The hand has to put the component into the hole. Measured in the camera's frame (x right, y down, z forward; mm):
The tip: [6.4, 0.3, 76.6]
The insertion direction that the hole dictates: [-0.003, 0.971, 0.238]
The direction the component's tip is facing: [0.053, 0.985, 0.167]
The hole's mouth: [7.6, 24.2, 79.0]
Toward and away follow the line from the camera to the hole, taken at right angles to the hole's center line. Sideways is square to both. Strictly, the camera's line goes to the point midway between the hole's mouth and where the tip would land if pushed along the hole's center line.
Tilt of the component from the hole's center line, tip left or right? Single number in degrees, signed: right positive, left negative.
+4

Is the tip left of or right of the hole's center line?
Left

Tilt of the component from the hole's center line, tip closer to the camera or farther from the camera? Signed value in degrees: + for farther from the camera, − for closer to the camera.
-4
